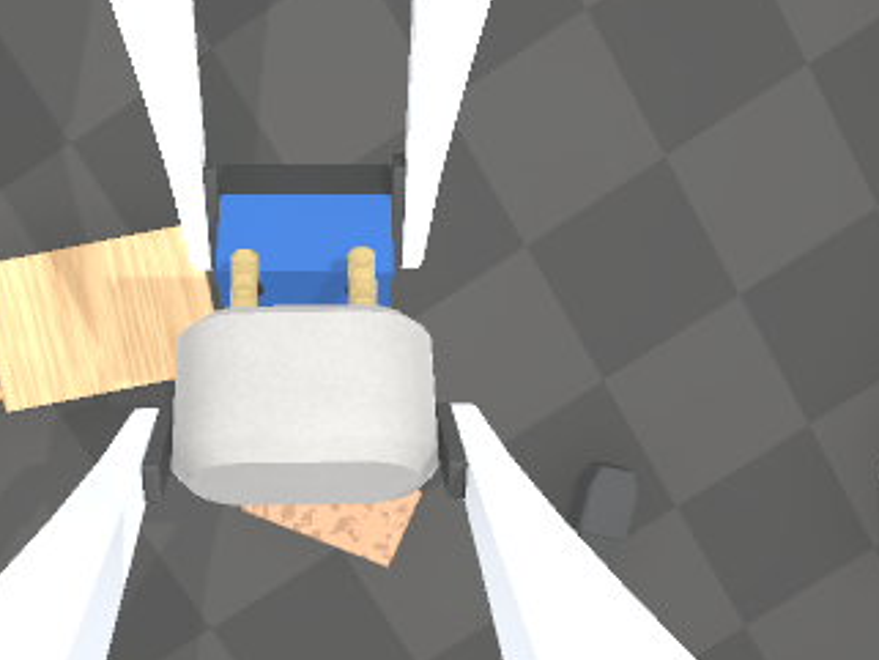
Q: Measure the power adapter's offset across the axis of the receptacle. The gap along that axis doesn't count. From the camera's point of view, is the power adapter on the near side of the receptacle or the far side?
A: The near side.
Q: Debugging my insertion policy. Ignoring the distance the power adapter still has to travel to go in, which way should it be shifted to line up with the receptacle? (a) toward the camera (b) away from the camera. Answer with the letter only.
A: b
